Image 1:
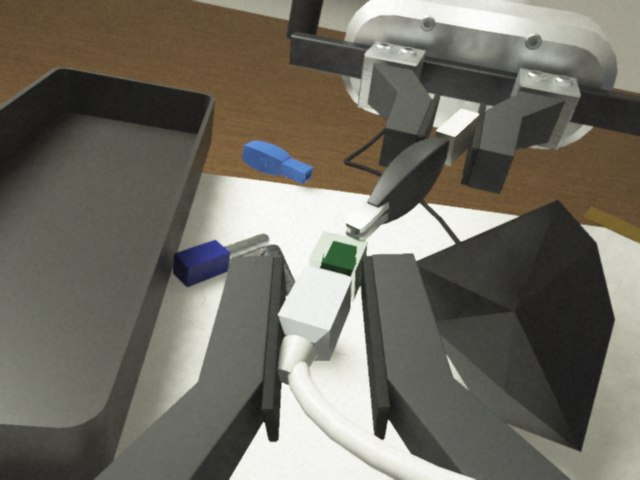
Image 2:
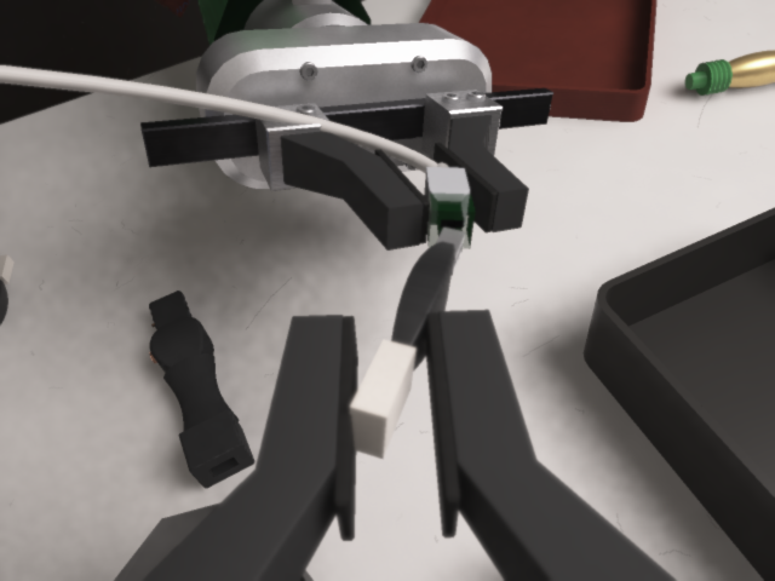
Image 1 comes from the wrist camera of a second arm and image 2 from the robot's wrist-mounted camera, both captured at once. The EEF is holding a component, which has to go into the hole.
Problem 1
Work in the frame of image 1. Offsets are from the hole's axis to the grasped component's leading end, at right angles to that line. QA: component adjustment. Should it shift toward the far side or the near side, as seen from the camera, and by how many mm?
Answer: Far side, 1 mm
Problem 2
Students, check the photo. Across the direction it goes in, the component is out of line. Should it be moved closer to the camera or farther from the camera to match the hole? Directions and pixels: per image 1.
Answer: Farther
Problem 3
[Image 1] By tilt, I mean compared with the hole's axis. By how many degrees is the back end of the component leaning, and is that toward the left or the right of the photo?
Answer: 17°, toward the right.
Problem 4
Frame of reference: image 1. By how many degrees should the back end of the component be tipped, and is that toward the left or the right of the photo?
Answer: 17°, toward the left.
